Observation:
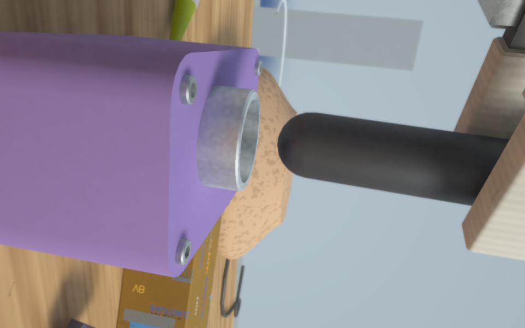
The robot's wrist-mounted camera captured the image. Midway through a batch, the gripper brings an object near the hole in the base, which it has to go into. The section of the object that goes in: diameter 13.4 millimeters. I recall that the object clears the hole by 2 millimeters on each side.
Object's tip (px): (278, 140)
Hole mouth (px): (250, 141)
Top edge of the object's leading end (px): (279, 133)
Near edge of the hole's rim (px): (241, 140)
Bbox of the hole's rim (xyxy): [239, 98, 258, 182]
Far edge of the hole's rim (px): (256, 141)
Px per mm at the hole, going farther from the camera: 0.9
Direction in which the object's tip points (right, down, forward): [-0.97, -0.16, 0.17]
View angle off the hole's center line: 79.6°
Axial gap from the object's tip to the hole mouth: 6 mm
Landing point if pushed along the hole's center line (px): (251, 136)
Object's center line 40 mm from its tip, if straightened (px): (485, 167)

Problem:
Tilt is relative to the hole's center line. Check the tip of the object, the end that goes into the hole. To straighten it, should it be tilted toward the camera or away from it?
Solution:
Toward the camera

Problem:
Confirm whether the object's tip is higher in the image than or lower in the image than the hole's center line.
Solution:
Higher

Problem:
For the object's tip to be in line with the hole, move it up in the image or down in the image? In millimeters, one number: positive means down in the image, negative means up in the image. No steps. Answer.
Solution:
+1
